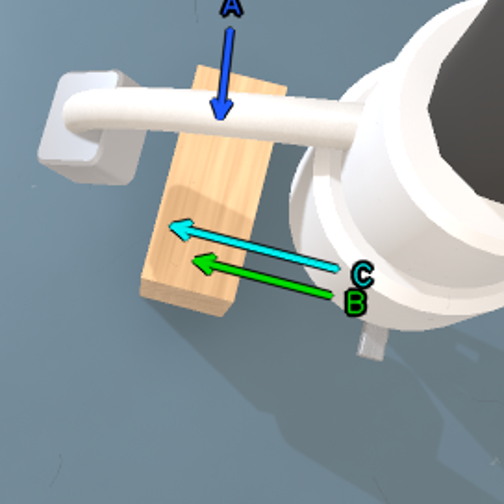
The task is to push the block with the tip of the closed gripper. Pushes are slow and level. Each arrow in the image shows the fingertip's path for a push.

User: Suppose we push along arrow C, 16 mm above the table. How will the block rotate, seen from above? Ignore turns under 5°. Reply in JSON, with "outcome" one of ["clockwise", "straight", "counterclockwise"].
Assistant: {"outcome": "clockwise"}
